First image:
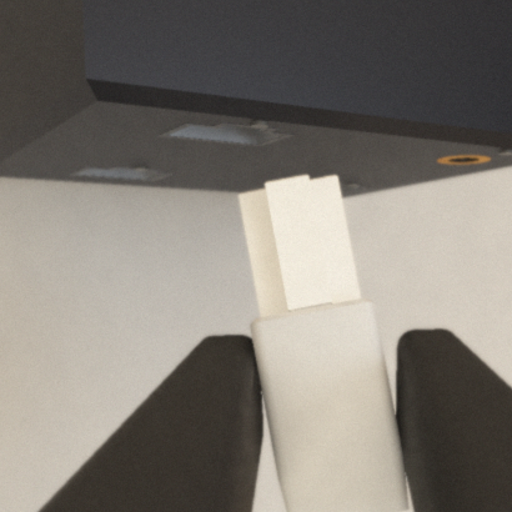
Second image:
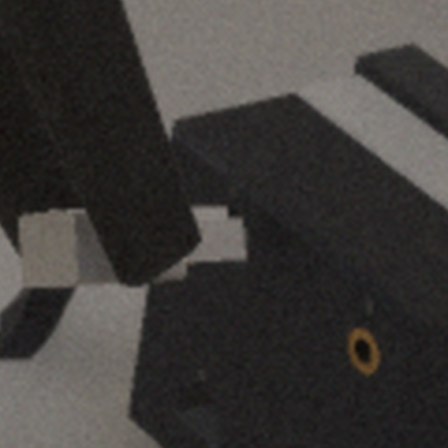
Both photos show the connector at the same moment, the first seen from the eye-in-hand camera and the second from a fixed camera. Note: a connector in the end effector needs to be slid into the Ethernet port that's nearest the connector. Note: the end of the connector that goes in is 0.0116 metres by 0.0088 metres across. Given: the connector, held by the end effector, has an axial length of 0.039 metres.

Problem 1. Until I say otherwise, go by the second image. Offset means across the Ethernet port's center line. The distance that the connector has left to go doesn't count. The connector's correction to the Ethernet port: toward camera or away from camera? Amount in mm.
Away from camera, 7.4 mm.
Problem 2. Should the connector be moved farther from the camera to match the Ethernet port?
Yes
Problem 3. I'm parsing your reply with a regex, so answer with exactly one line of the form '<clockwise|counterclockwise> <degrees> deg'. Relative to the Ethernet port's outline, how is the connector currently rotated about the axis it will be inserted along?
counterclockwise 32.4 deg
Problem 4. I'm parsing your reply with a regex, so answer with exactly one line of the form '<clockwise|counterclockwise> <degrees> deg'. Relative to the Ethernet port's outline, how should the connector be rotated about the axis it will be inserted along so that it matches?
clockwise 32.4 deg
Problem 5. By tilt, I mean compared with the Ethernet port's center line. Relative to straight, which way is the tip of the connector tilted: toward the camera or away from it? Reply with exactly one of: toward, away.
away
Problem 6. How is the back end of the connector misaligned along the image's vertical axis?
Tilted up
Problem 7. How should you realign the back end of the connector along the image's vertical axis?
Tilt it down
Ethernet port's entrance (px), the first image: (225, 135)
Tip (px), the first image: (289, 191)
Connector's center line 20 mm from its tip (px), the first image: (320, 356)
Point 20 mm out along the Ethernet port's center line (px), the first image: (229, 305)
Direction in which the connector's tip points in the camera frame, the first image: [-0.18, -0.98, 0.04]
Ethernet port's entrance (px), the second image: (226, 235)
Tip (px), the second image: (220, 240)
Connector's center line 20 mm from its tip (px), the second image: (134, 244)
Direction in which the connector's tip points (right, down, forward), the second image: [0.78, 0.08, 0.62]
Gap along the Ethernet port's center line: 6.6 mm
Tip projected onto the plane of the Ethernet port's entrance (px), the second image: (251, 232)
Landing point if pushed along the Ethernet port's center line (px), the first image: (288, 134)
